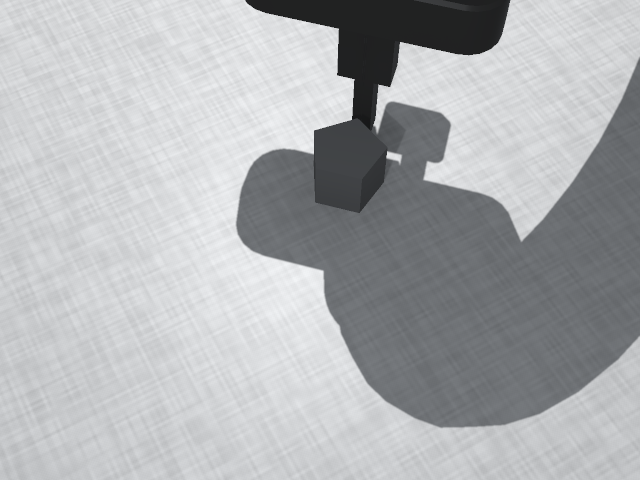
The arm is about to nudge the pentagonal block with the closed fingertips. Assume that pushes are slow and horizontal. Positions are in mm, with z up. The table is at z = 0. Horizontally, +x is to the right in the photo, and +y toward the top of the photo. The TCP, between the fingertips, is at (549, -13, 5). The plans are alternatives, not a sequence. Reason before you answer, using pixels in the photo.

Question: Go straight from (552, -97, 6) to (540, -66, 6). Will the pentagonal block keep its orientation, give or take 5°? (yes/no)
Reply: Center of mass: (346, 166)
Path: (371, 228) to (351, 189)
The line of the push goes through the center of mass.
That leaves almost no lever to turn it.
Answer: yes

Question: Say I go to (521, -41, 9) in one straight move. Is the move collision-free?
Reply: Path of the gripper's tip: (363, 126) to (322, 155)
Height above the table: 5 mm to 9 mm
After 13 mm, a finger hits the pentagonal block at (357, 118).
Answer: No
